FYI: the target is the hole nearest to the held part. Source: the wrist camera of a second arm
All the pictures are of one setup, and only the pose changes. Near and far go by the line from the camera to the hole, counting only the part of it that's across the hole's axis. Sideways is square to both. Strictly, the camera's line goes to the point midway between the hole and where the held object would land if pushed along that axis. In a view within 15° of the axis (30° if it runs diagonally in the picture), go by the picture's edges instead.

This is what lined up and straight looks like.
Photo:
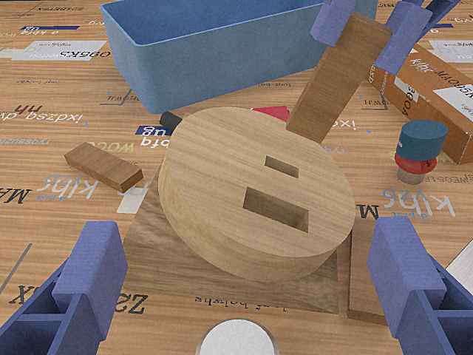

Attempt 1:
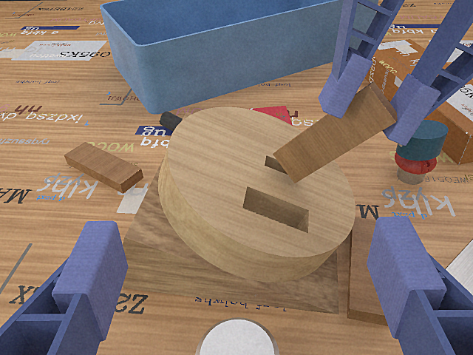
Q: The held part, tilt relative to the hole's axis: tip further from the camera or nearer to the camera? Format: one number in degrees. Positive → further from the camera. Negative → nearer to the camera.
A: 0.6
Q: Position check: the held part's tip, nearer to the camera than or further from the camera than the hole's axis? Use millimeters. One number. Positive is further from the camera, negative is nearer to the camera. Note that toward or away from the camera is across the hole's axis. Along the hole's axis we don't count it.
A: -5
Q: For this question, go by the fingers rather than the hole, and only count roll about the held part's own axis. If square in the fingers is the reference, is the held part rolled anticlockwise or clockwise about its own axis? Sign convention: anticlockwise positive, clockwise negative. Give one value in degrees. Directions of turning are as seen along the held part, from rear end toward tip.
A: -25.5
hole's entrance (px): (282, 167)
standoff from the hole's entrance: 6 mm
